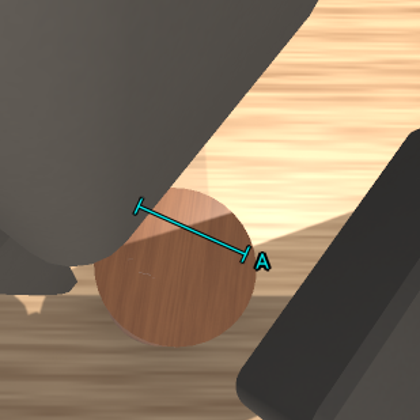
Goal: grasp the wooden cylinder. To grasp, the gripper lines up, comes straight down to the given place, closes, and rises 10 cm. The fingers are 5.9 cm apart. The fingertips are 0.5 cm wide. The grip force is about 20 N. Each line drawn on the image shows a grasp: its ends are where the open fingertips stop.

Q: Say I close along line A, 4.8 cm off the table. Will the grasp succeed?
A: No
